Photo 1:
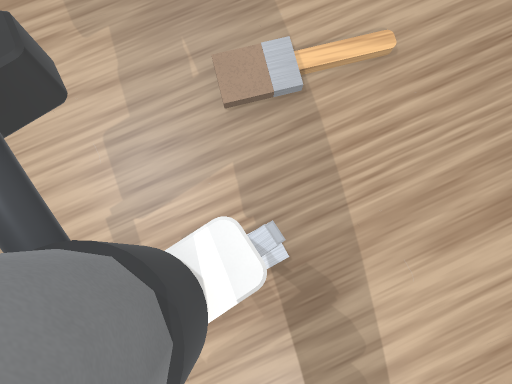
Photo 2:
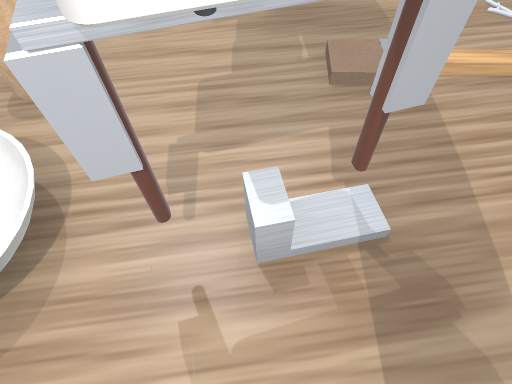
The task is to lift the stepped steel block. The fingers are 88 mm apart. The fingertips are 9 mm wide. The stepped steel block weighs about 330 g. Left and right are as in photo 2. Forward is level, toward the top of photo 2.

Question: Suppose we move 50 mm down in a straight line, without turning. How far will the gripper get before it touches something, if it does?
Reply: About 41 mm
